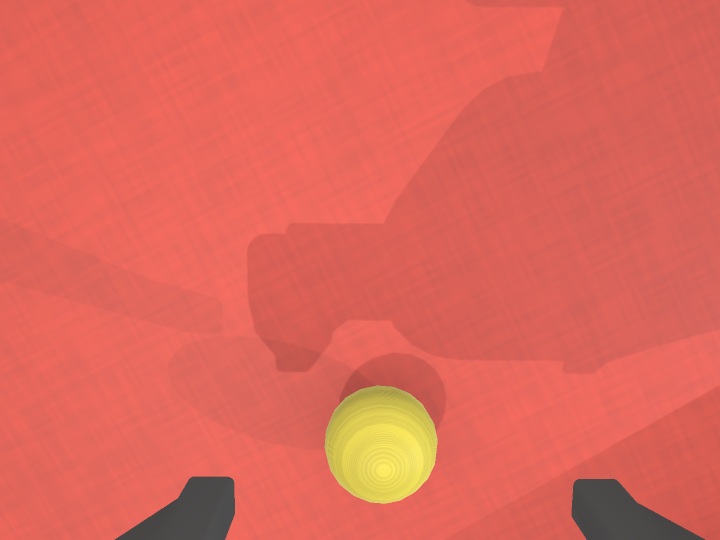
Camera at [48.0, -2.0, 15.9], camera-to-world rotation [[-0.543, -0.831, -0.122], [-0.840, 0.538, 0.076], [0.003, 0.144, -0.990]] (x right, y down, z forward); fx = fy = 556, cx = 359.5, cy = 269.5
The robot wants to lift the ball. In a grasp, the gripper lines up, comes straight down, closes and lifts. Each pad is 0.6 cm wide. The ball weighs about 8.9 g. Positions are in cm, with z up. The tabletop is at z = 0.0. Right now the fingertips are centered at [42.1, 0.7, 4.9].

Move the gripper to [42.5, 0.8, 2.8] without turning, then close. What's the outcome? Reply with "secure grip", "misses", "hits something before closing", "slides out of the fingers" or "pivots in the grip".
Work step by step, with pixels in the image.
Open fingertips: [240, 436] and [525, 438]
Their height above the table: 2.8 cm
Way in: clear.
The fingers overlap it by 0.2 cm from their tips.
They meet a corner or a slope.
That's too steep for friction to hold.
Answer: slides out of the fingers

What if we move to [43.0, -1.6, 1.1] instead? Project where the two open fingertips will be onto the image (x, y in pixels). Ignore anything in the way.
[314, 350] and [573, 351]

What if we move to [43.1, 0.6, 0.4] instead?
[251, 381] and [497, 383]

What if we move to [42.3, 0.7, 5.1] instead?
[227, 490] and [568, 492]
